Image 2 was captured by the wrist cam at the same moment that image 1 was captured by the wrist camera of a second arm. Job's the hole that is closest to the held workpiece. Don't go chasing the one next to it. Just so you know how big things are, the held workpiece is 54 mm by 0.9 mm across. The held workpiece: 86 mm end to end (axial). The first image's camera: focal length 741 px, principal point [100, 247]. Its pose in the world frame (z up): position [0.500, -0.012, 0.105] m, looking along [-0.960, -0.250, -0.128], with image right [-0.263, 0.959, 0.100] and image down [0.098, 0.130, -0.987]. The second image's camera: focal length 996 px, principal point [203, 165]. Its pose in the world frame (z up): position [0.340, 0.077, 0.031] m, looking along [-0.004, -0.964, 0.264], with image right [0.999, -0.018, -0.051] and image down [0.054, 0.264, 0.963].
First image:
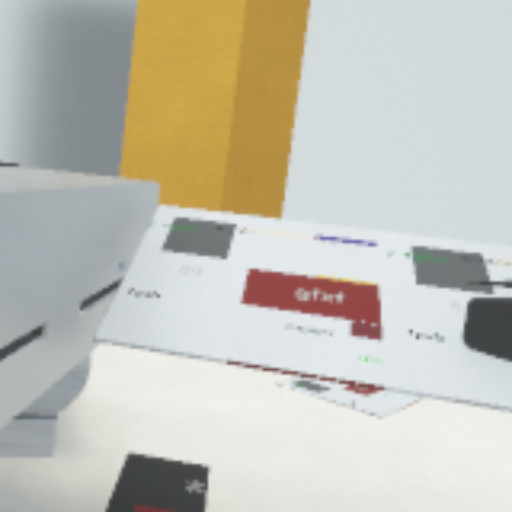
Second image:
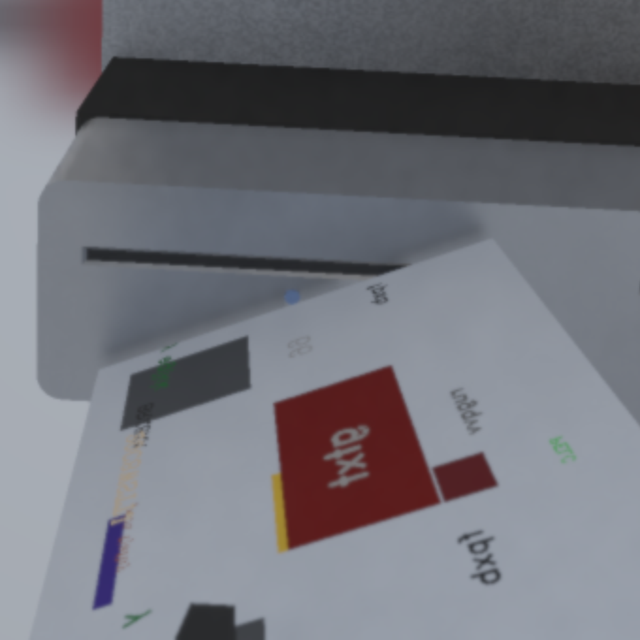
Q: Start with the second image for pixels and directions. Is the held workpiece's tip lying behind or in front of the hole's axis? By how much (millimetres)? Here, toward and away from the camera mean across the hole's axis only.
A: 4.7 mm behind
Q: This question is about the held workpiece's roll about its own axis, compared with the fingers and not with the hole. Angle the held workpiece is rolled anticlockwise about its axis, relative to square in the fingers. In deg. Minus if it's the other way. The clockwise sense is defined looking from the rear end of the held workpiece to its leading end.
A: 23
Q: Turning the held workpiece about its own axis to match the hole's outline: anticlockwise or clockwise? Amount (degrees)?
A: 23 degrees clockwise
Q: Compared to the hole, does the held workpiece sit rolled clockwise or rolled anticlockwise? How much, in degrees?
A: 23 degrees anticlockwise
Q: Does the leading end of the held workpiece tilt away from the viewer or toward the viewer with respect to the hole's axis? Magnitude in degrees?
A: 0 degrees
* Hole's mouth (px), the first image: [119, 285]
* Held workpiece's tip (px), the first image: [131, 263]
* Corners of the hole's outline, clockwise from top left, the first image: [82, 303], [145, 265], [145, 272], [81, 312]
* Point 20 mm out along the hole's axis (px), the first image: [215, 299]
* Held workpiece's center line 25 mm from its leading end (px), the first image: [253, 280]
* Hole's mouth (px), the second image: [294, 267]
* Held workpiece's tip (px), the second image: [292, 307]
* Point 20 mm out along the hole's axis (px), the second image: [307, 332]
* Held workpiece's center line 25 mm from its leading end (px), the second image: [308, 402]
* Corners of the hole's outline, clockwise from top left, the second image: [91, 250], [498, 272], [497, 284], [91, 262]
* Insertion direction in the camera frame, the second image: [0.02, -0.26, 0.96]
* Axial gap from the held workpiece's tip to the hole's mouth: 2.0 mm
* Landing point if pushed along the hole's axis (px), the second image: [291, 301]
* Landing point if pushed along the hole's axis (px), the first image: [121, 262]
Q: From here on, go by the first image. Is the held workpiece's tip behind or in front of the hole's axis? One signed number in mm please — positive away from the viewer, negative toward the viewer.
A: -0.7
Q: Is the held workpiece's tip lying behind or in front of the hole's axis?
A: In front
